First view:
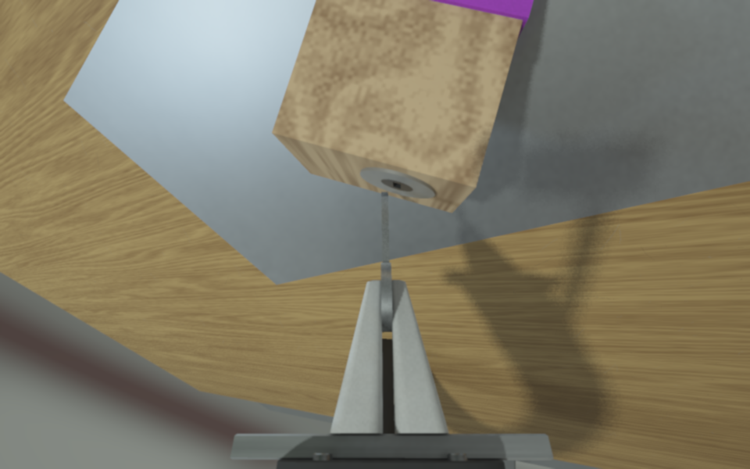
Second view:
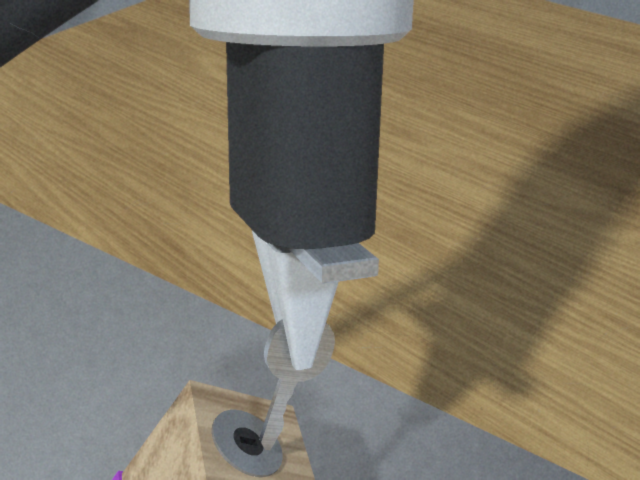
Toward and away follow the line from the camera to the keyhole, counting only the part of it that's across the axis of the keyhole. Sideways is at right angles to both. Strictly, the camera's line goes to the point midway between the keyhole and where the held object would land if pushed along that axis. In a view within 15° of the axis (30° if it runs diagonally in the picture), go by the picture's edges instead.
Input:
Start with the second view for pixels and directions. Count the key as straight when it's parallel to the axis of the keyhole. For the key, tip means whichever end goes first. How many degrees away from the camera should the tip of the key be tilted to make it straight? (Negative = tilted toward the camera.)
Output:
7°
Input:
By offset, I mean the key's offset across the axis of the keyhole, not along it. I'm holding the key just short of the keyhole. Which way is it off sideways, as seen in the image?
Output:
Right.
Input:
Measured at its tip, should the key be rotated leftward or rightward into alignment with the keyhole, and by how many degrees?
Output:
Leftward, 19°
